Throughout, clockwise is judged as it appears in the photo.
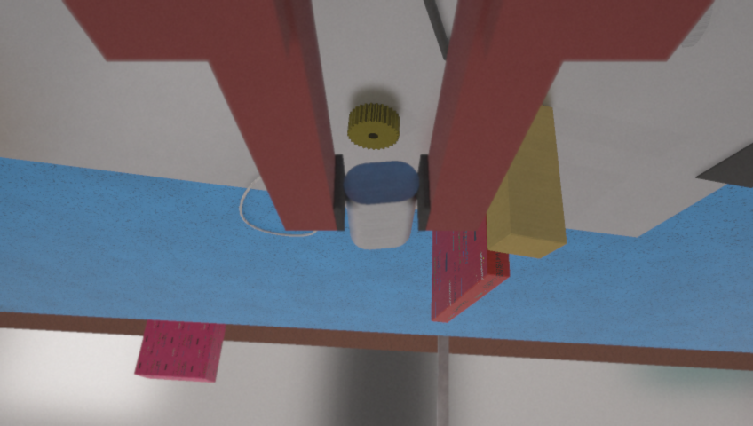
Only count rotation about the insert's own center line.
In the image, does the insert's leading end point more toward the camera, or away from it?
Away

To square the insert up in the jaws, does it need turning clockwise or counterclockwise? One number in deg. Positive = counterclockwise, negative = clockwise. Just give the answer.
-5

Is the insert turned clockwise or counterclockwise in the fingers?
Counterclockwise
